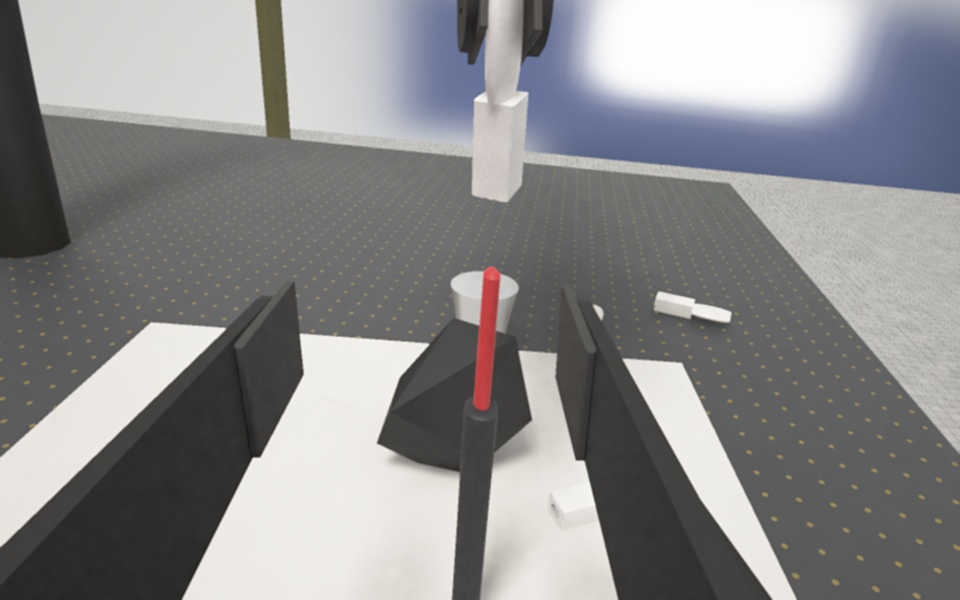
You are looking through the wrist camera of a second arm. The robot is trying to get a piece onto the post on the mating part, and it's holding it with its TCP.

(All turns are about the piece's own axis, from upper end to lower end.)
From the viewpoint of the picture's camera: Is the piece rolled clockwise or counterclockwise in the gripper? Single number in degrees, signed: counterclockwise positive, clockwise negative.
-28
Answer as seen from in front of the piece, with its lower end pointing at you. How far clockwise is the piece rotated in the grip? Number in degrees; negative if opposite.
-28
